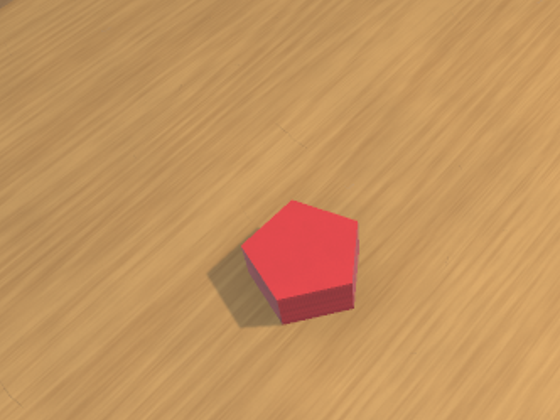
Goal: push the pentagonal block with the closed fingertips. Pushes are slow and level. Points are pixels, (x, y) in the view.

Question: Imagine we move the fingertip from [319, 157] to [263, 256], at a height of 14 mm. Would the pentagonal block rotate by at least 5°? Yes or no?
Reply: Yes
